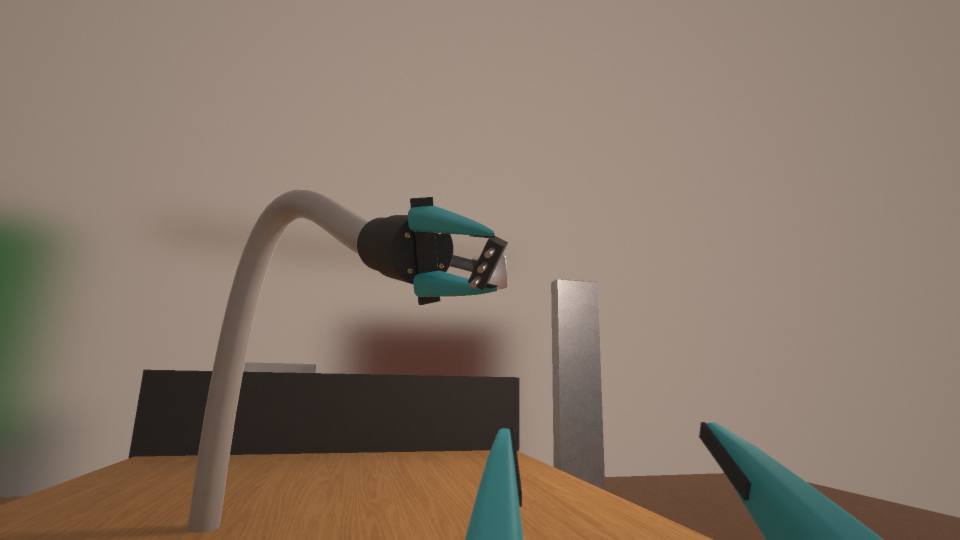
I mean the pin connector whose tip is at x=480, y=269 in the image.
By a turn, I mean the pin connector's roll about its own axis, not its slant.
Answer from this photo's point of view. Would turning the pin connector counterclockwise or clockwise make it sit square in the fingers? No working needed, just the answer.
counterclockwise
